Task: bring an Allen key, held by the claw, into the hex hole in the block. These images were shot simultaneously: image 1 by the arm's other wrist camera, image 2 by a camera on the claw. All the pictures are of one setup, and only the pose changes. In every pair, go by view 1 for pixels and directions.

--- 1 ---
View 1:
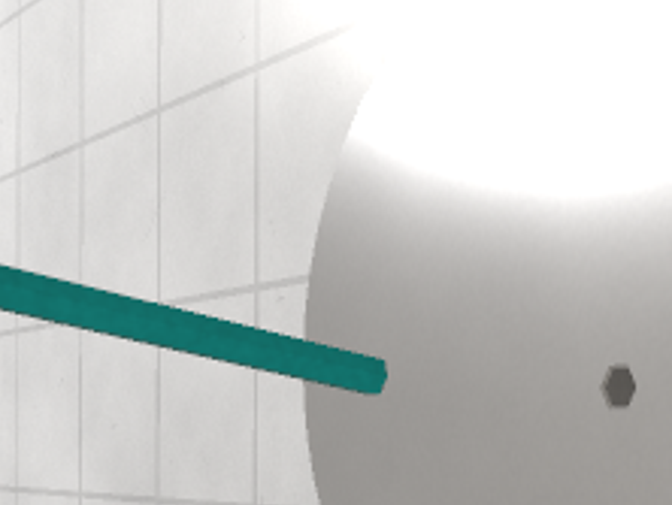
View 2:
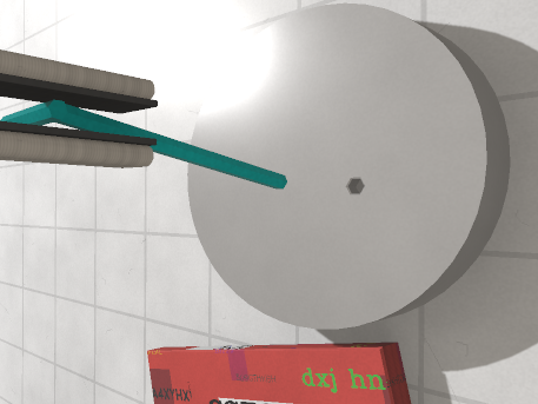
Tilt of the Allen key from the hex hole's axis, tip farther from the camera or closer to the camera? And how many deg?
closer, 5°
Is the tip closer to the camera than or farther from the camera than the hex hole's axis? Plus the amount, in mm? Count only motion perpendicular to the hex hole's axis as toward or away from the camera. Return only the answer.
farther, 3.8 mm
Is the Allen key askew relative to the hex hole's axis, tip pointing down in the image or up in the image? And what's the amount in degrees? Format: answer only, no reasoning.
down, 10°
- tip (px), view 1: (378, 378)
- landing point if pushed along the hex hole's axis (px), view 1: (593, 387)

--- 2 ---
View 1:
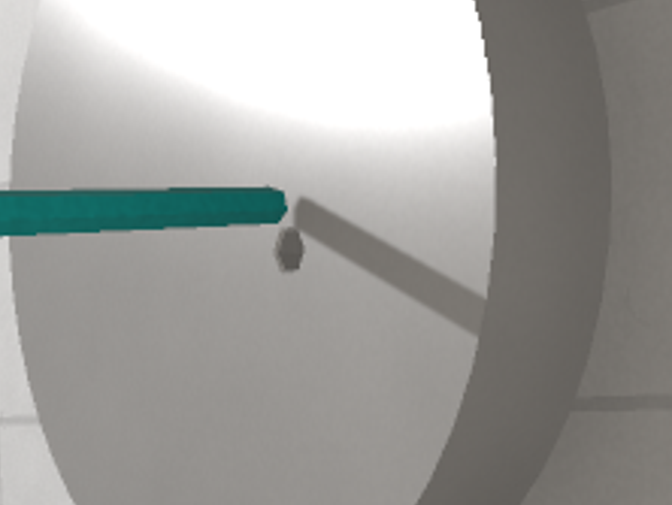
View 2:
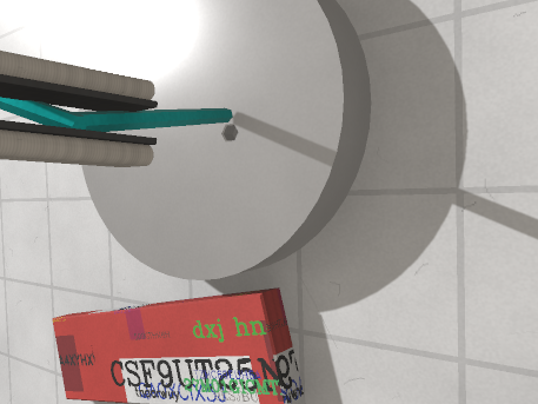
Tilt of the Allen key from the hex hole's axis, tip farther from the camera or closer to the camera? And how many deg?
farther, 11°
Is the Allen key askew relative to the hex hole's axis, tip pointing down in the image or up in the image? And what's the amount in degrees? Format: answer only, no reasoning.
up, 4°
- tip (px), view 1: (275, 205)
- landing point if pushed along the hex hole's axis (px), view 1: (288, 206)

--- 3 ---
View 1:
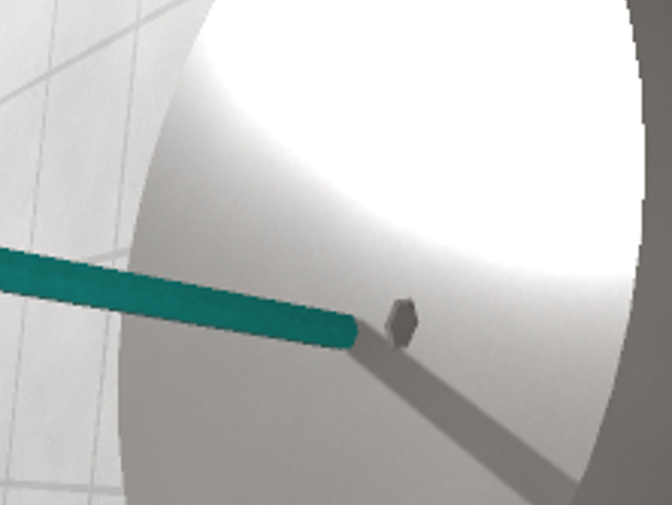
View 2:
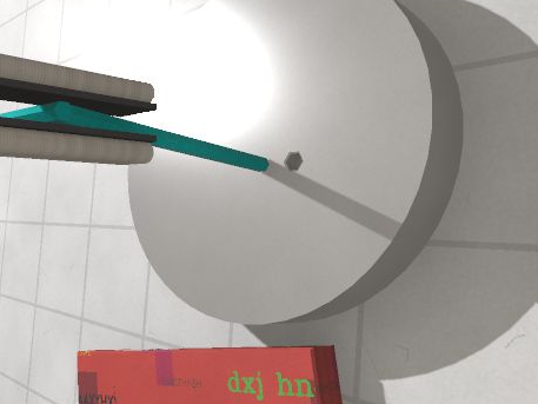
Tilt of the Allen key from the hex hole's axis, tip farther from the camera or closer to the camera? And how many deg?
farther, 3°
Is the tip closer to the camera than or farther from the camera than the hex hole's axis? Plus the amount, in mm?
farther, 8.4 mm
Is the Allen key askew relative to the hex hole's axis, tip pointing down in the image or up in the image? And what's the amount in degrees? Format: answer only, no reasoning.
0°
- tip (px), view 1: (348, 333)
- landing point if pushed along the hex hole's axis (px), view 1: (350, 333)

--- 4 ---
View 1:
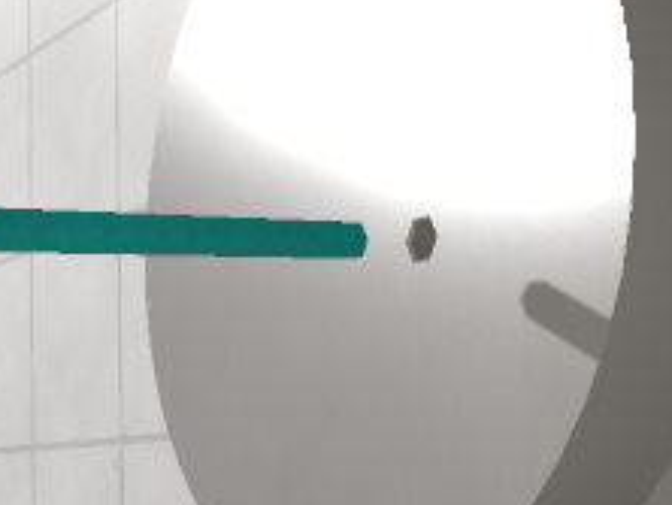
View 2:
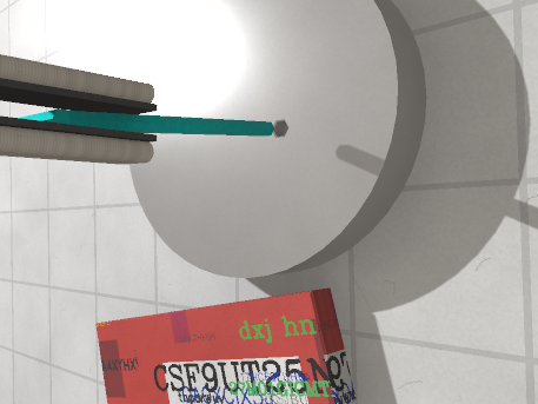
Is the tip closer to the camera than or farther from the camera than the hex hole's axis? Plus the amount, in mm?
closer, 4.1 mm
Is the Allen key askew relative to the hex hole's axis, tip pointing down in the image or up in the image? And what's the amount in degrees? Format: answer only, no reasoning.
up, 4°
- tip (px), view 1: (358, 240)
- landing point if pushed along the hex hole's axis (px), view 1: (443, 251)

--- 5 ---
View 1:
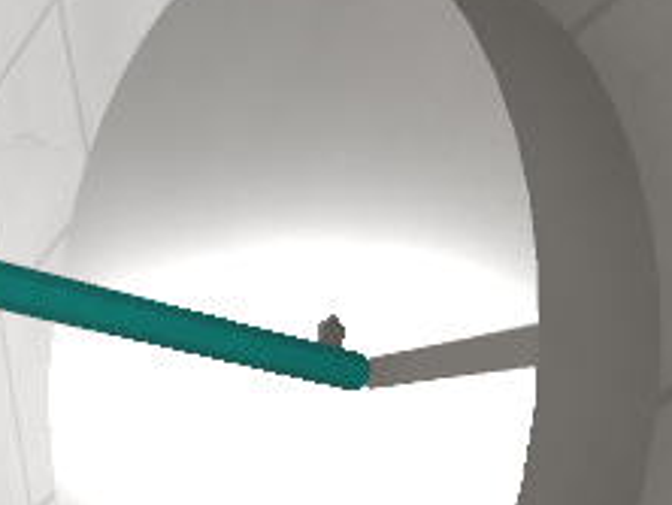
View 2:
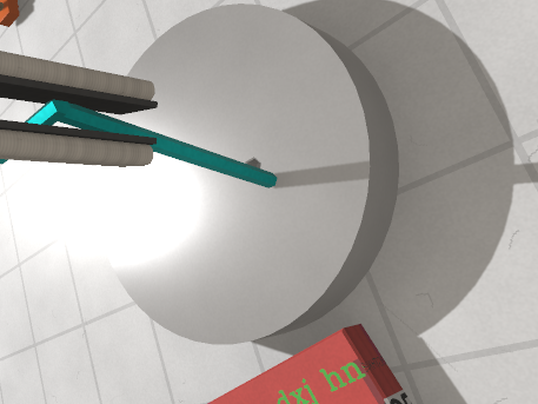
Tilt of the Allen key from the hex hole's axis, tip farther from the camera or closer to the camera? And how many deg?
closer, 5°
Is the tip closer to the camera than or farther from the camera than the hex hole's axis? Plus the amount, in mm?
closer, 6.2 mm
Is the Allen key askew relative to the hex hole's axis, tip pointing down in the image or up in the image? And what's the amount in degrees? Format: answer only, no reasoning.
down, 8°
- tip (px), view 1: (361, 373)
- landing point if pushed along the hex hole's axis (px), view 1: (364, 373)
